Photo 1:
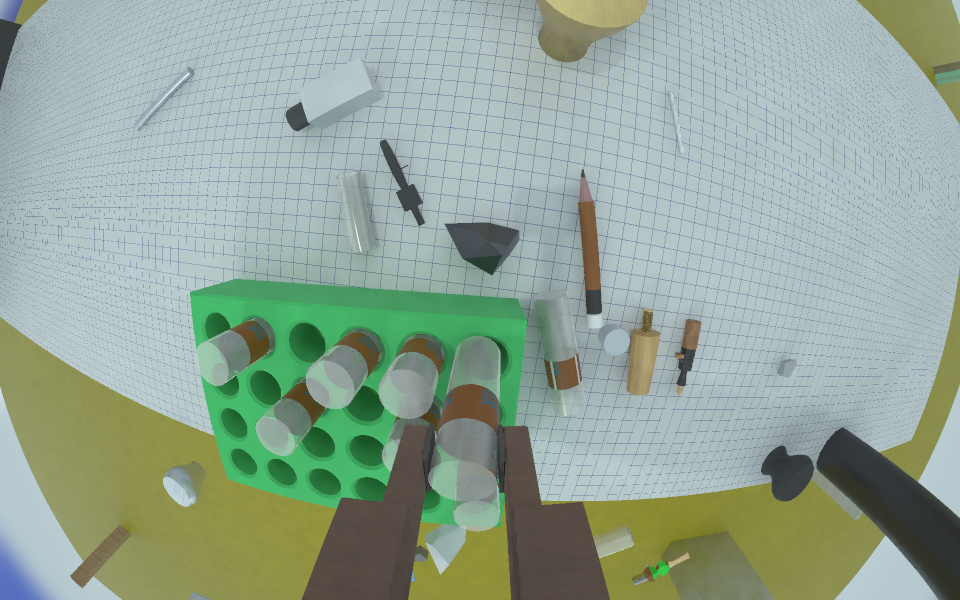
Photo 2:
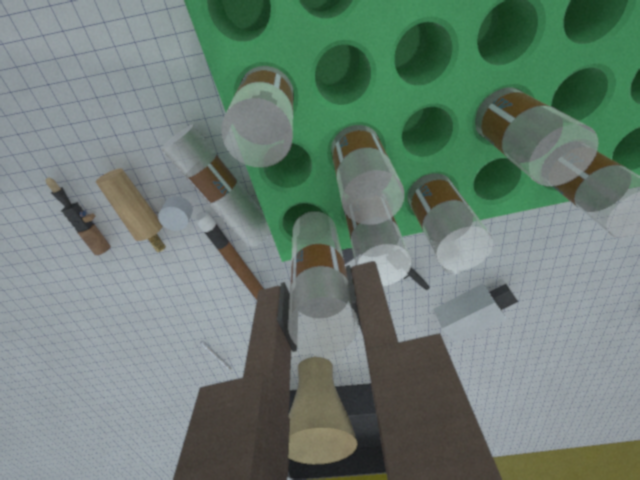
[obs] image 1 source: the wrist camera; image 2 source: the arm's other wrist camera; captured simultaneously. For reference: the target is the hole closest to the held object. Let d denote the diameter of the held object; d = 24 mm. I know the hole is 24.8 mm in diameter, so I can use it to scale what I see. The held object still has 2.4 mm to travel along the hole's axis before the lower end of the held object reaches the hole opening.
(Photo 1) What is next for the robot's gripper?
Tilt the held object's rear end 3° to the right and 12° toward the viewer, pivoting on its tip. Move the held object 4 mm to the right and 5 mm away from the viewer. Then guide it straight in.
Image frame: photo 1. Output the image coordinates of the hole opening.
(486, 361)
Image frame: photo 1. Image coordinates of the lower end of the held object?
(478, 354)
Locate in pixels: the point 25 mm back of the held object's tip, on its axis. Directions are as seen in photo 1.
(474, 382)
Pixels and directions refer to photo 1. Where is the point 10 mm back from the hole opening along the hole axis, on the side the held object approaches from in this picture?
(486, 368)
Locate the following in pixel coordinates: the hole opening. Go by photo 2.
(304, 224)
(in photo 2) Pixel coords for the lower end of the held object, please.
(314, 231)
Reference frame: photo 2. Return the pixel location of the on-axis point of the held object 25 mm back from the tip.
(316, 251)
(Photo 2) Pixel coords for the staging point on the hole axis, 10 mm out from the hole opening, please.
(304, 234)
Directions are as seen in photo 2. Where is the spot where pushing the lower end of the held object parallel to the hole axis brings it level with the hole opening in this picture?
(314, 229)
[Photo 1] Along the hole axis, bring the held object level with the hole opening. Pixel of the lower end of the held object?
(478, 352)
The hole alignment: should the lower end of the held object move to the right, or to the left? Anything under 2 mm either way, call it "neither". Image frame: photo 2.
left
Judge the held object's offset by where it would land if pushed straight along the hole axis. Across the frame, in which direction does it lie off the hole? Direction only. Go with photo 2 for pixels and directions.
right
